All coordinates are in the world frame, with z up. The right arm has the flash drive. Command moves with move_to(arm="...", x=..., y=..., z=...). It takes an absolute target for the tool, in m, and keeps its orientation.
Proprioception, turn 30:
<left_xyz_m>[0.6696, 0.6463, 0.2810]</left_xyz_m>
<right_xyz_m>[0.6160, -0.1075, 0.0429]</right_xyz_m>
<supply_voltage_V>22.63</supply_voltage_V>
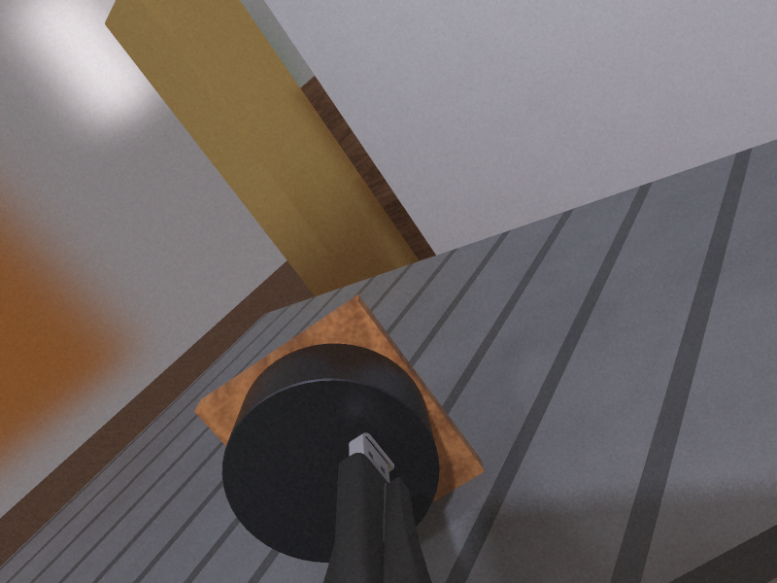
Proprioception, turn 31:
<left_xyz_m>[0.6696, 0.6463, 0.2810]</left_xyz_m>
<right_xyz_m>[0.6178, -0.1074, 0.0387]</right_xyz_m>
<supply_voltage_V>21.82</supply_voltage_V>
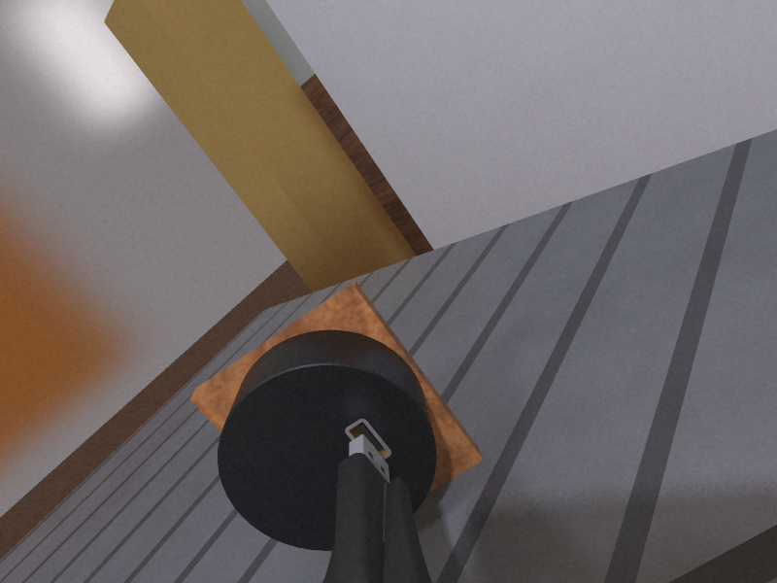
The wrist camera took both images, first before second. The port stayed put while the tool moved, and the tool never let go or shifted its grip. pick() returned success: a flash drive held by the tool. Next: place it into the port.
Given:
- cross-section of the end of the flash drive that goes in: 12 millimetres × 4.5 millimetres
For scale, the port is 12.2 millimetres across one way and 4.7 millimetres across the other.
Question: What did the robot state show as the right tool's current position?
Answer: [0.6178, -0.1074, 0.0387]
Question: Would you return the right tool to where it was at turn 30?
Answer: move_to(arm="right", x=0.6160, y=-0.1075, z=0.0429)
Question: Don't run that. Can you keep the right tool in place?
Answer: move_to(arm="right", x=0.6178, y=-0.1074, z=0.0387)
